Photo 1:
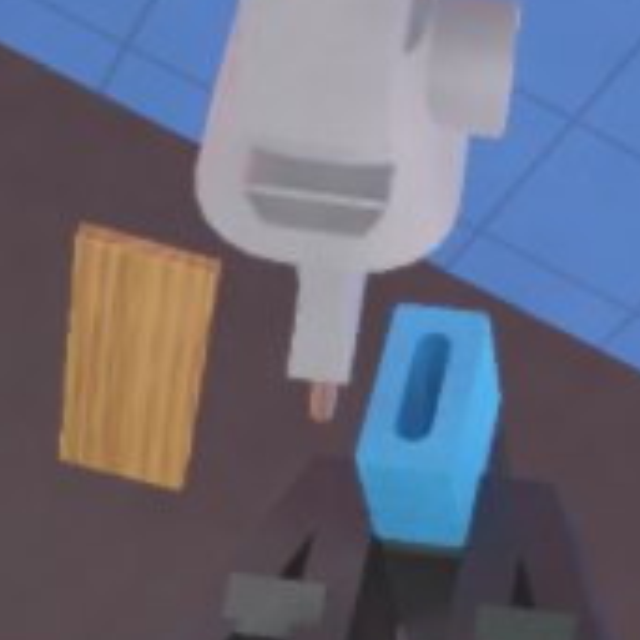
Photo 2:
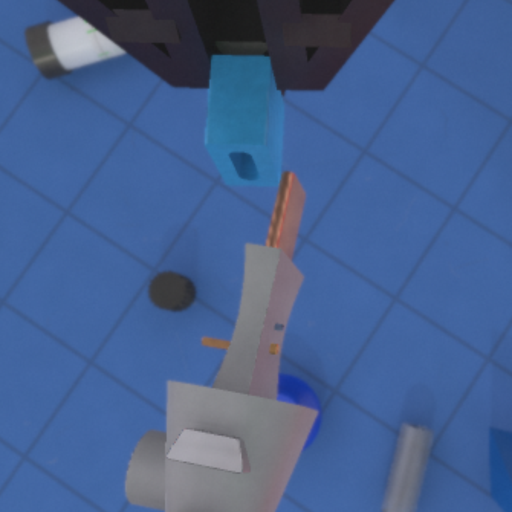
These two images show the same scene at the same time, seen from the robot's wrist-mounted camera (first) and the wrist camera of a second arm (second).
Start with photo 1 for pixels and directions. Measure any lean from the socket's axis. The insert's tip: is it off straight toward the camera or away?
Away, by 4°.
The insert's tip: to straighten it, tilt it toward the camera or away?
Toward, by 4°.
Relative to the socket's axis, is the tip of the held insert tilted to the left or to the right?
Left
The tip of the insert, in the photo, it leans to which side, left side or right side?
left
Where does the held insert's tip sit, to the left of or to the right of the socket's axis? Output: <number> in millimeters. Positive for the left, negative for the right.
+5
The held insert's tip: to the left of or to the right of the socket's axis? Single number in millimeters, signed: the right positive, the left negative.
-5
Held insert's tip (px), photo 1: (328, 373)
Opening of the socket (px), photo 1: (423, 385)
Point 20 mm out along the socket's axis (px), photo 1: (375, 138)
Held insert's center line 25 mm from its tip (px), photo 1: (339, 51)
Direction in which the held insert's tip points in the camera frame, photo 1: [-0.18, 0.54, 0.82]
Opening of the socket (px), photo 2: (245, 166)
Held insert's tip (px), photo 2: (294, 183)
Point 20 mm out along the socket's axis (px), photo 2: (230, 394)
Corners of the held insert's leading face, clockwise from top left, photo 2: (281, 169), (294, 171), (307, 195), (295, 194)
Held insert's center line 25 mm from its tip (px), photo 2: (228, 476)
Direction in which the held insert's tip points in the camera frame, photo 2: [0.18, -0.95, 0.24]
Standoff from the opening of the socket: 2 mm
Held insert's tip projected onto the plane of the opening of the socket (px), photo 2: (295, 163)
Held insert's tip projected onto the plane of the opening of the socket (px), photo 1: (334, 393)
